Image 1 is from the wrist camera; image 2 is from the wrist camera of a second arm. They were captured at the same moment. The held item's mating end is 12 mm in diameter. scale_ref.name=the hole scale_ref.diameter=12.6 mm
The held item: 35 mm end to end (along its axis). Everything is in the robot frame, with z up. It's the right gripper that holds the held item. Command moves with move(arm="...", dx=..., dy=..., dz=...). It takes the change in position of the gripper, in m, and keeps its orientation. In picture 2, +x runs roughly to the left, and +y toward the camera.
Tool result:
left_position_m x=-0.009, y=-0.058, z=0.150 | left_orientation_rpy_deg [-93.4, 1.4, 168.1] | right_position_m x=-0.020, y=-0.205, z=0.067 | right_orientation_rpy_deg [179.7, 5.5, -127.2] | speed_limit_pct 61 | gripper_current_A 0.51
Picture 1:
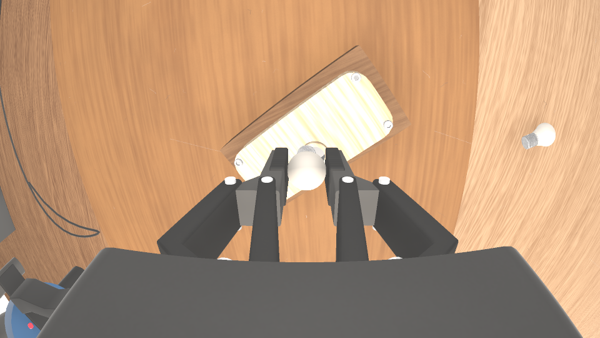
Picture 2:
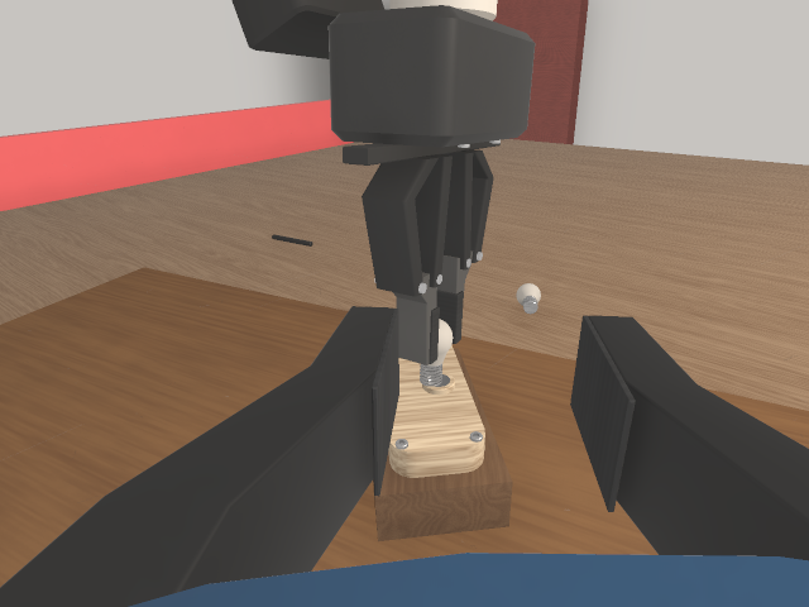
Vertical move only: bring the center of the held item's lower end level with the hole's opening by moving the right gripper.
move(arm="right", dx=0.000, dy=0.000, dz=-0.002)

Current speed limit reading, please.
61%
